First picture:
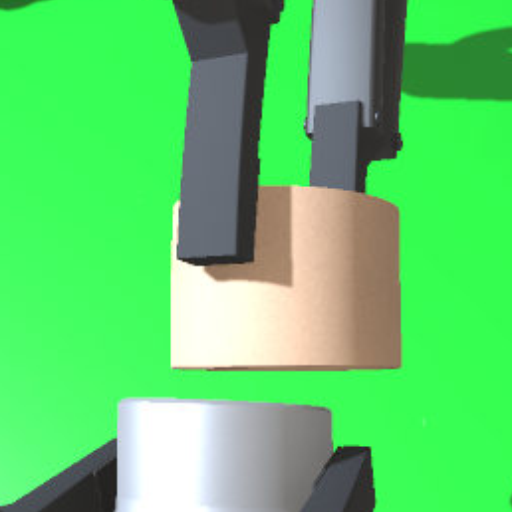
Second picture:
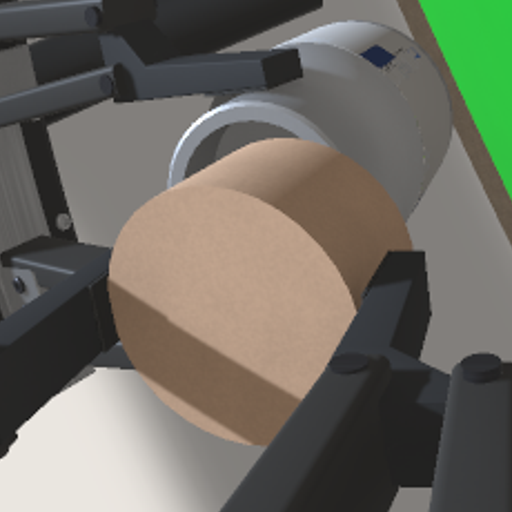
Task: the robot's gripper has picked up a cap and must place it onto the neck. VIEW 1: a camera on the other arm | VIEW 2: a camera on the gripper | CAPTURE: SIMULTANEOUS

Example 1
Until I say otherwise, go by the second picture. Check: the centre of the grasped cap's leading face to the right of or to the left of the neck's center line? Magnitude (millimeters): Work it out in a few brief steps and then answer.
Leading end at (299, 255), neck at (258, 203)
Gap along the axis ≈ 7.4 mm
Pushed straight on, it lands at (311, 241)
Its miss has a component of 49.6 px right
Scale that way ≈ 4.96 px/mm
Offset = 49.6 / 4.96 = 10.0 mm
Final answer: right, 10.0 mm
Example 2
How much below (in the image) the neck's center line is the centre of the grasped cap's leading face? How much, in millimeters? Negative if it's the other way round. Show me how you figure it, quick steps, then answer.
Leading end at (299, 255), neck at (258, 203)
Gap along the axis ≈ 7.4 mm
Pushed straight on, it lands at (311, 241)
Its miss has a component of 35.4 px toward the bottom of the picture
Scale that way ≈ 5.04 px/mm
Offset = 35.4 / 5.04 = 7.0 mm
Final answer: 7.0
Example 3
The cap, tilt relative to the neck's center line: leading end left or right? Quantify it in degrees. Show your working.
Leading end at (299, 255)
20 mm back along its center line: (254, 298)
If it were straight, that would be at (263, 299)
The difference has a component of 9.2 px left
At about 5.73 px/mm, that's 9.2 / 5.73 = 1.6 mm
Its back end leans asin(1.6 / 20) = 5° that way, so its leading end points right
Final answer: right, 5°
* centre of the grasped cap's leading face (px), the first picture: (286, 369)
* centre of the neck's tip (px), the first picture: (225, 405)
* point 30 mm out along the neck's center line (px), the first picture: (232, 242)
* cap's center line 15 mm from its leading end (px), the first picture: (285, 290)
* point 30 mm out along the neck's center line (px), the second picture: (195, 260)
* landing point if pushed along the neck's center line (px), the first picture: (285, 408)
